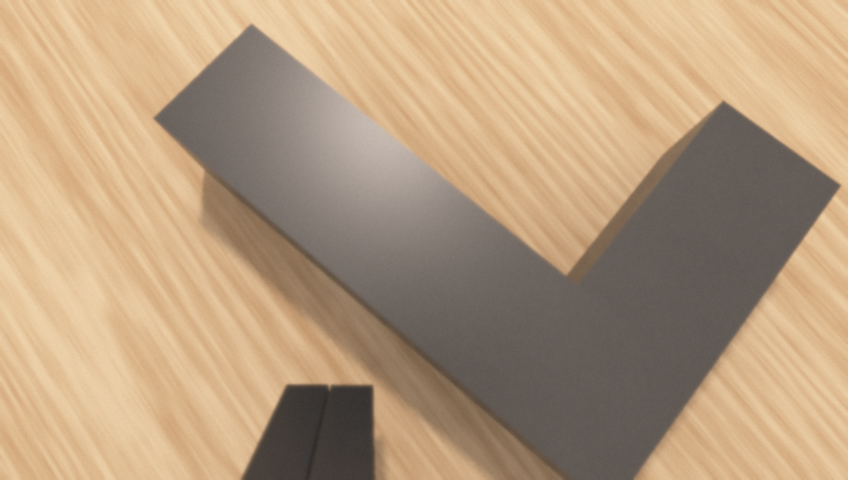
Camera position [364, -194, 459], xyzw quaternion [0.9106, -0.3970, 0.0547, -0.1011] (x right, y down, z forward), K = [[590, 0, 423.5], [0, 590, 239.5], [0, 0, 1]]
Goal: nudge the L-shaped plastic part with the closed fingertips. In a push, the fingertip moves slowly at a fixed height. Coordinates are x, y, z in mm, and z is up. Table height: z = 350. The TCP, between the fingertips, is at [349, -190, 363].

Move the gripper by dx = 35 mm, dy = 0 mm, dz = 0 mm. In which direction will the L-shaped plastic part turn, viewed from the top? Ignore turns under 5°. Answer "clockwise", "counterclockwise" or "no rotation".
no rotation

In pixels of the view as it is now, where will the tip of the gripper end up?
[482, 269]

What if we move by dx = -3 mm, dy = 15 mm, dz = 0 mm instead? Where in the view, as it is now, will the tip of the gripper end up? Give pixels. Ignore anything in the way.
[251, 382]

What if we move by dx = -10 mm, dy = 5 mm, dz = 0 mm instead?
[264, 463]
